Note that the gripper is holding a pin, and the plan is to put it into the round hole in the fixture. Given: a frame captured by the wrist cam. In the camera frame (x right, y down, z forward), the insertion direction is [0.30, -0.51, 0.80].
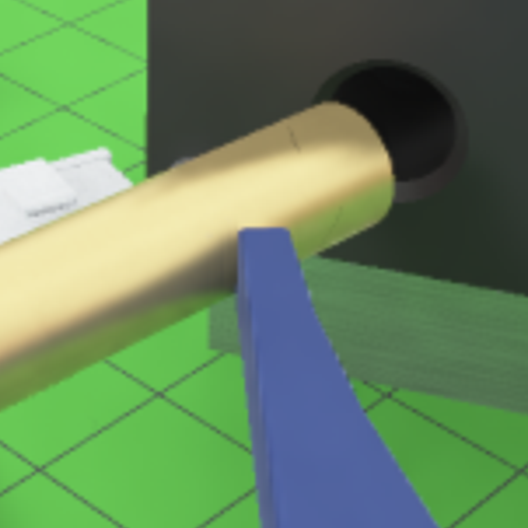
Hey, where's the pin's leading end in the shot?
[344, 165]

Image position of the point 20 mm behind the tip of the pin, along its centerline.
[165, 249]

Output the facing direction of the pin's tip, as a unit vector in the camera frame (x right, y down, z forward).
[0.75, -0.34, 0.57]

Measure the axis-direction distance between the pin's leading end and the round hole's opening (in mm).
6.7 mm

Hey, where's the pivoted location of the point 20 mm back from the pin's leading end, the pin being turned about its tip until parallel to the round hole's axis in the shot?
[284, 297]

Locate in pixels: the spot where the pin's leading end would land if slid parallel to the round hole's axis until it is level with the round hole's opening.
[361, 127]

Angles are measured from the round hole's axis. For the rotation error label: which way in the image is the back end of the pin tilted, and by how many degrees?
Left, 30°

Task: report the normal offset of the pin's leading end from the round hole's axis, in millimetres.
2.3 mm
